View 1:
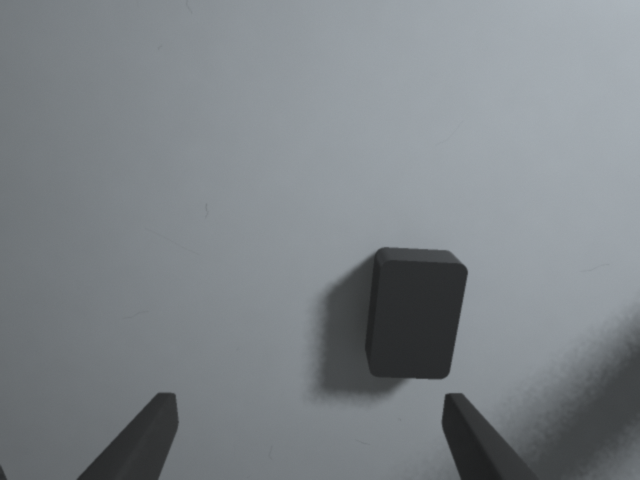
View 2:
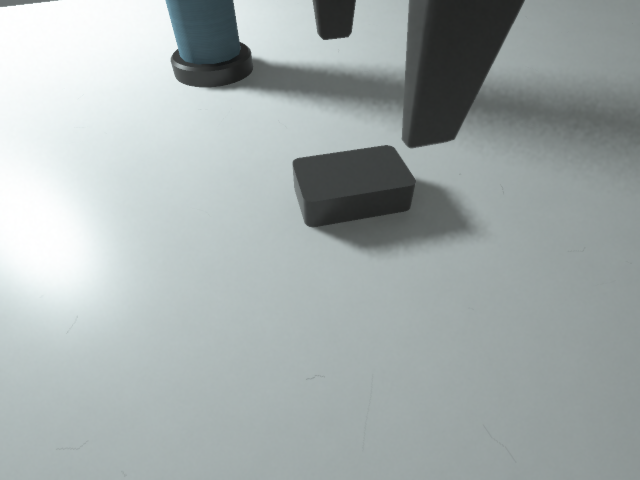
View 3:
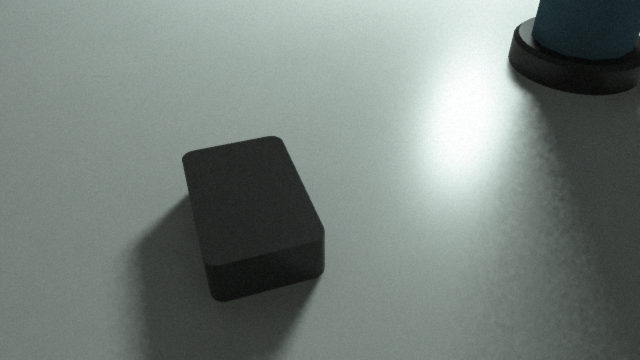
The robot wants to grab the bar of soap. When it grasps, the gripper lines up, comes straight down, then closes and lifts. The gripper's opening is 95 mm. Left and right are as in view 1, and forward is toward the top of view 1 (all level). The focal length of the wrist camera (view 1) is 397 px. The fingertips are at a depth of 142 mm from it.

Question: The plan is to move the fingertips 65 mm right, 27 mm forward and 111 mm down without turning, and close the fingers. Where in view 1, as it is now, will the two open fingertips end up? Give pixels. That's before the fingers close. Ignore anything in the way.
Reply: (340, 240) and (496, 241)

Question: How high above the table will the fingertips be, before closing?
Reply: 7 mm

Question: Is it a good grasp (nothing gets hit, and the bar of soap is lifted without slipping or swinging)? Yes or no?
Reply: No
